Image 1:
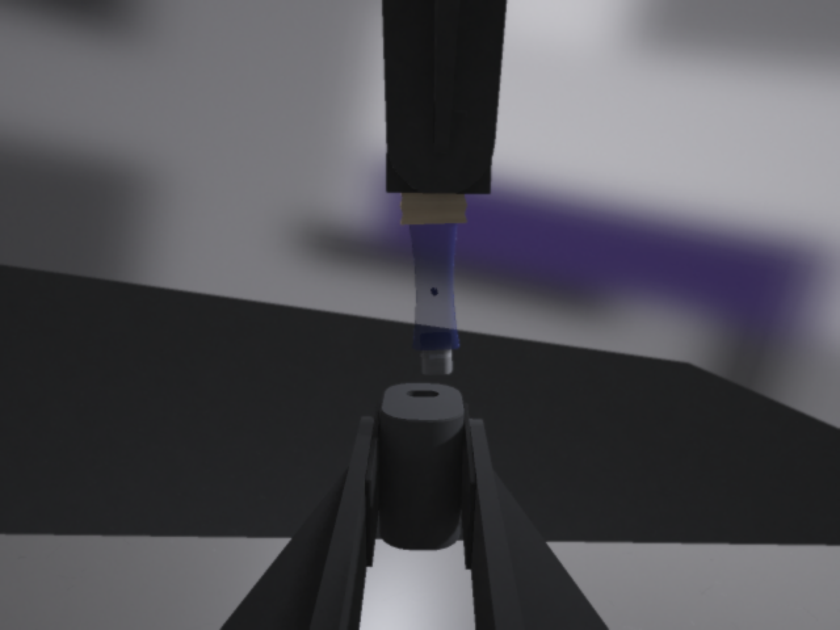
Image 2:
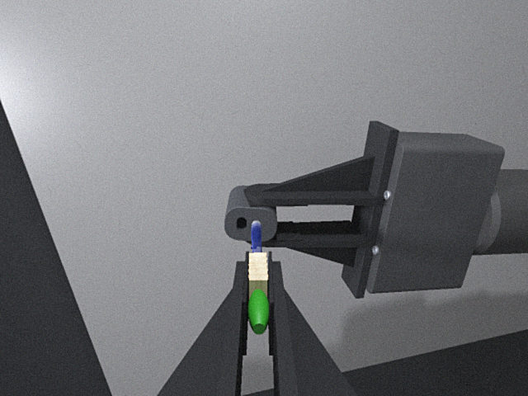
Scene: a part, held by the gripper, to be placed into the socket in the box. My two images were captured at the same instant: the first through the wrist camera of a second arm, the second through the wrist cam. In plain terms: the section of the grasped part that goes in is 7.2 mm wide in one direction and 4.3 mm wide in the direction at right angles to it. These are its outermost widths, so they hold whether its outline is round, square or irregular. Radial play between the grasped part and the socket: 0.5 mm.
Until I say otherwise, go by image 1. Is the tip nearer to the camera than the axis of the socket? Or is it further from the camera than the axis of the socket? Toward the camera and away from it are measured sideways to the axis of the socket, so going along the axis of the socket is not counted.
Nearer
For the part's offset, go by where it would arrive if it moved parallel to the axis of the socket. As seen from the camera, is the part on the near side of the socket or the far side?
near
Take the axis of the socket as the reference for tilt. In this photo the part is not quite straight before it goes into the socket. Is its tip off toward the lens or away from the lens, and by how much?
Away from the lens, 1.5°
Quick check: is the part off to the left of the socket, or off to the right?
It's off to the right.
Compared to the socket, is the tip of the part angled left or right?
Right.
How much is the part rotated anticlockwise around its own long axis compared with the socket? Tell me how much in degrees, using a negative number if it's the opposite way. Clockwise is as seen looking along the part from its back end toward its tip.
3.8
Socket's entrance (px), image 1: (422, 393)
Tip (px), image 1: (436, 372)
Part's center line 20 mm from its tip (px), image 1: (434, 287)
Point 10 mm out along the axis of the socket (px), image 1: (423, 354)
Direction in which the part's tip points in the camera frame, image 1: [0.03, 0.98, 0.22]
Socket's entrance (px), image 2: (241, 224)
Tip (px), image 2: (256, 226)
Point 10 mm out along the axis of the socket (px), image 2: (240, 233)
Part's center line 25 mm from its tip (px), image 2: (257, 254)
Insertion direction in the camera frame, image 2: [-0.01, -0.38, 0.93]
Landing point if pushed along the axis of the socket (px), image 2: (256, 219)
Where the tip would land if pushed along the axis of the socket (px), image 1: (435, 404)
